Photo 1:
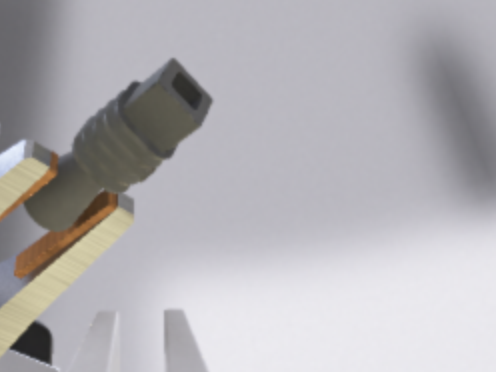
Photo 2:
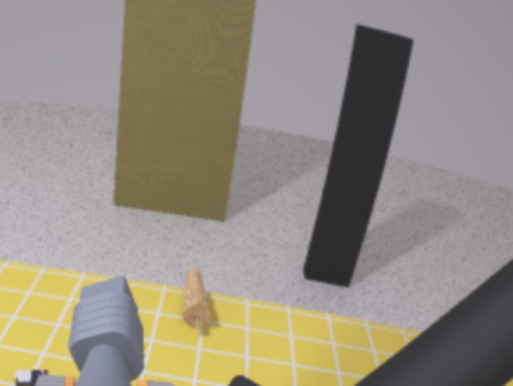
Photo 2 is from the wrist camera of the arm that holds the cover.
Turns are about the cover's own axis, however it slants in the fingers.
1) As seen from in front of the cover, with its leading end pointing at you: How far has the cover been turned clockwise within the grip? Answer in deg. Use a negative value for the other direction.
23
